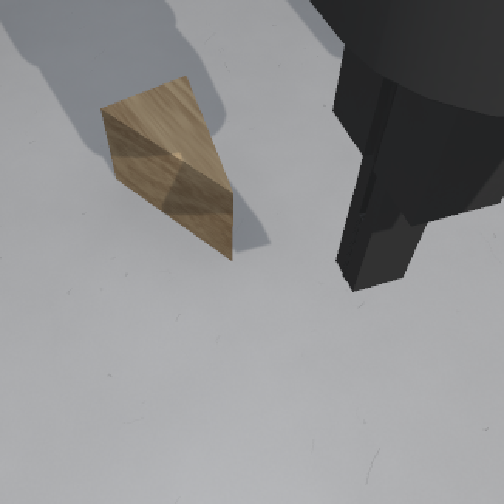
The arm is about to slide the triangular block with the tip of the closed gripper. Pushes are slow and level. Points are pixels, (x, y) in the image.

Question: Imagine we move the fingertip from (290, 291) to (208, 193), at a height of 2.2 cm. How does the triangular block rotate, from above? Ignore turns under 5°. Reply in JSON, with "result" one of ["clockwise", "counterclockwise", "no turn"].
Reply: {"result": "no turn"}
